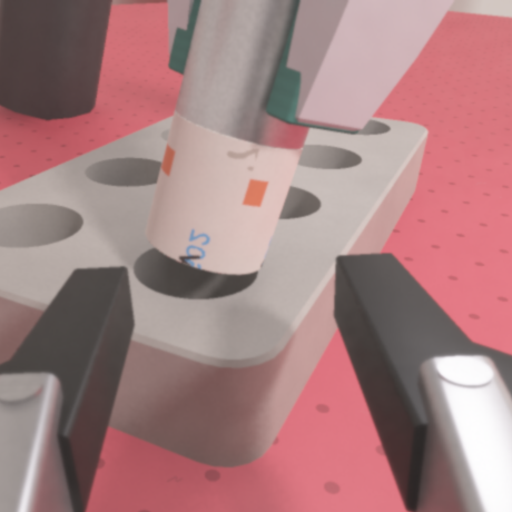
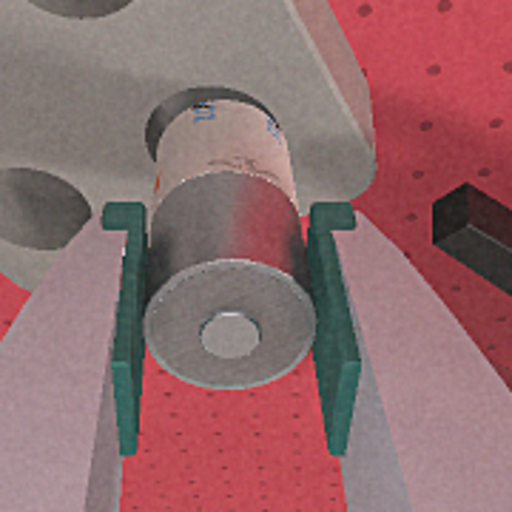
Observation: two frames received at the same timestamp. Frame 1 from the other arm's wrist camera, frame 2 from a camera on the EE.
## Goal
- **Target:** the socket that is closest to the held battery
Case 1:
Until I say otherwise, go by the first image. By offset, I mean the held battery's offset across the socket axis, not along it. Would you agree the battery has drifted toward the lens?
Yes
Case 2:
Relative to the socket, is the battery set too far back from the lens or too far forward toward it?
Too far forward toward the lens, 1.5 mm.
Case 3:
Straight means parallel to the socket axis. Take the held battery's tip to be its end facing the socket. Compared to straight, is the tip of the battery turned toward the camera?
Yes
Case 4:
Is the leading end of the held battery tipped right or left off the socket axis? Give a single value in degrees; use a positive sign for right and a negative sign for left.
-13
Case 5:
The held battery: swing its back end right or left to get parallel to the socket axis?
Left
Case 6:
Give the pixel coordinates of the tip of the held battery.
(204, 247)
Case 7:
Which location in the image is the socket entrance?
(195, 267)
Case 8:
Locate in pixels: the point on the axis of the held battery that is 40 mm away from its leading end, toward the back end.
(261, 51)
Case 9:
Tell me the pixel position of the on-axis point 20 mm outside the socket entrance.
(198, 180)
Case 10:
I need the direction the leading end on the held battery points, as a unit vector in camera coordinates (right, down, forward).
[-0.25, 0.86, 0.44]
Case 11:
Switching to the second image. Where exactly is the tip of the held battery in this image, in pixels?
(222, 159)
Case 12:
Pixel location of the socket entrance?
(212, 141)
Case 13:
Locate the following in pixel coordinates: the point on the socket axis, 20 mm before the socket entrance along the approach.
(206, 214)
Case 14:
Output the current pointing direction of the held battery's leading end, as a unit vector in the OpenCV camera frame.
[0.00, -0.63, 0.78]
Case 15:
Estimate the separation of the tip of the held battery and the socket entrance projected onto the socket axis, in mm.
5.8 mm
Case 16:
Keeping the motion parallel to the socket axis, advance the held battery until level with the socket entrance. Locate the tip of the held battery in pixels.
(223, 139)
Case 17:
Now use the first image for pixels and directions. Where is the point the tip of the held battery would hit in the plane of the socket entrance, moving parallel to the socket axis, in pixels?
(203, 271)
